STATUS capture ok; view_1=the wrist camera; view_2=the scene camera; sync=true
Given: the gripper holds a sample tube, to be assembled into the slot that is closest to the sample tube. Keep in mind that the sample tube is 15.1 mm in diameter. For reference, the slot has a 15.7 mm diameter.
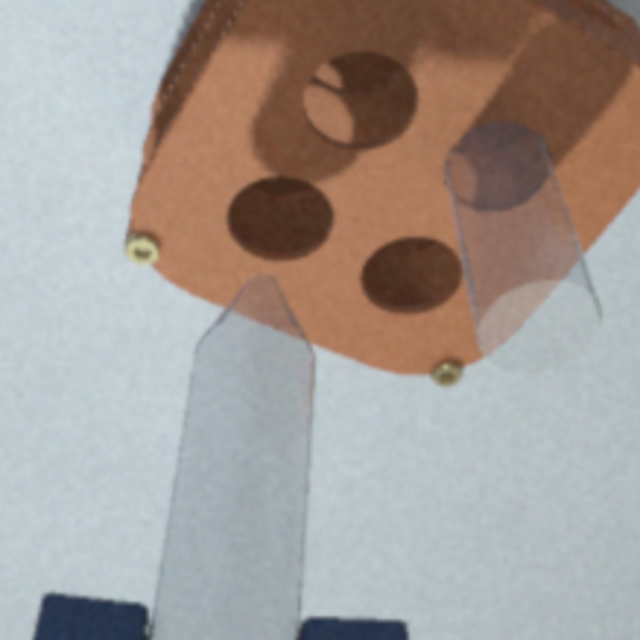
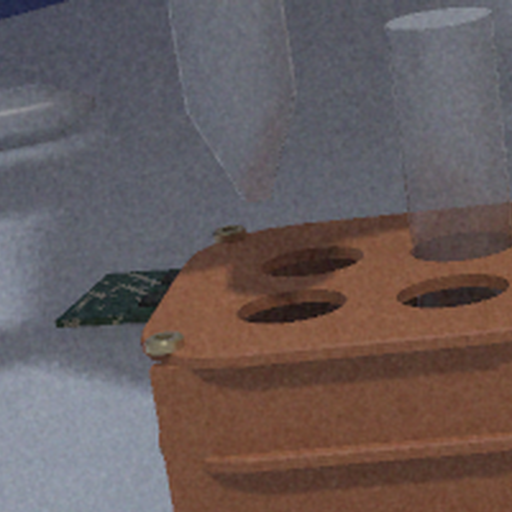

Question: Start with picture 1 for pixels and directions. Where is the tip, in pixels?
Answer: x=262, y=283
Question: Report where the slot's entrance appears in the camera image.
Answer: x=280, y=220
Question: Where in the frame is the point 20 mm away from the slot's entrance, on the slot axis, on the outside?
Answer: x=278, y=313
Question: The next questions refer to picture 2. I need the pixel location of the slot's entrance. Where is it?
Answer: x=291, y=306
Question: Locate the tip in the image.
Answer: x=257, y=197
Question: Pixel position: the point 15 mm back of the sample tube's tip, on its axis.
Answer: x=239, y=90
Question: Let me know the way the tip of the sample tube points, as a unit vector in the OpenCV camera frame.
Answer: [0.15, 0.86, 0.48]
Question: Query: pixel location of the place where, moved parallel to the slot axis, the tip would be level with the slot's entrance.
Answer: x=273, y=307
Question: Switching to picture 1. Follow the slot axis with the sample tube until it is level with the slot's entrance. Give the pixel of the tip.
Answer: x=265, y=212
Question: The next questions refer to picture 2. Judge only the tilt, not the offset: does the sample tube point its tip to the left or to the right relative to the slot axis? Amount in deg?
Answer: 1° right
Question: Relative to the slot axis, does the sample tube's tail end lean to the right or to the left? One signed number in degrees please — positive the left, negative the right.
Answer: 1
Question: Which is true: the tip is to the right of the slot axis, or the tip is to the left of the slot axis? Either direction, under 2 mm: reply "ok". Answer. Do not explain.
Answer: left
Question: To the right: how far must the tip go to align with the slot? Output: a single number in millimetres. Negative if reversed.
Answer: 2
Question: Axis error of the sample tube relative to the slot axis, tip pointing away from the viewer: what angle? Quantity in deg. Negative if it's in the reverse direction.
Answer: 5
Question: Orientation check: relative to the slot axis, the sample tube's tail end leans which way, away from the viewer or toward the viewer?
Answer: toward
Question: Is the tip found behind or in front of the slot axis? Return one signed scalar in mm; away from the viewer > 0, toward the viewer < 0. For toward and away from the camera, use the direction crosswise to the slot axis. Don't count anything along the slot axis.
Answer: 1
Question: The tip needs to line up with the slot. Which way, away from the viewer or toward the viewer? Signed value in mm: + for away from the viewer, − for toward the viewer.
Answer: -1
